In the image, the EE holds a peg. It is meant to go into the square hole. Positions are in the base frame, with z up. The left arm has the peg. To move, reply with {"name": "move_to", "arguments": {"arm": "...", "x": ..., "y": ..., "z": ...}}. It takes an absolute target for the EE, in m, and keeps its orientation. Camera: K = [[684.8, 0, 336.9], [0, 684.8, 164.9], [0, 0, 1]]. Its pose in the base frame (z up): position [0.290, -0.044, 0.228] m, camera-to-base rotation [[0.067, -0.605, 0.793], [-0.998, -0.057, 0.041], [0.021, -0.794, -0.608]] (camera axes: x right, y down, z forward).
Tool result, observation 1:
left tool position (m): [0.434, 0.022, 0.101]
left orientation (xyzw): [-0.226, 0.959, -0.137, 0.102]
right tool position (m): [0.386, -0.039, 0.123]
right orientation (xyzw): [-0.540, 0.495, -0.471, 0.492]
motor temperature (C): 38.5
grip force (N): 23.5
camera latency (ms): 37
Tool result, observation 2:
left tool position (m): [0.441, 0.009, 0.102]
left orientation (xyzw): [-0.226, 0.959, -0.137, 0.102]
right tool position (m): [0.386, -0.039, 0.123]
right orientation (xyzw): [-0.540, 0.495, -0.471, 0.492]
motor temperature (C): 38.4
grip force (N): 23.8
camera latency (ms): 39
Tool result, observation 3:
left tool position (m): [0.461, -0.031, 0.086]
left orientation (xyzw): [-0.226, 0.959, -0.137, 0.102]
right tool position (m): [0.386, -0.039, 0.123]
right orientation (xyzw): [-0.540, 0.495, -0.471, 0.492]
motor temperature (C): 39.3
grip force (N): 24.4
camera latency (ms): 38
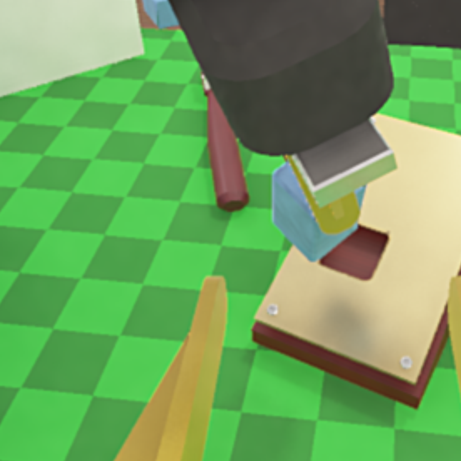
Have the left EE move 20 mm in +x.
{"name": "move_to", "arguments": {"arm": "left", "x": 0.481, "y": -0.031, "z": 0.086}}

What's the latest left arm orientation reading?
[-0.226, 0.959, -0.137, 0.102]

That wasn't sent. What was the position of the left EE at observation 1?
[0.434, 0.022, 0.101]
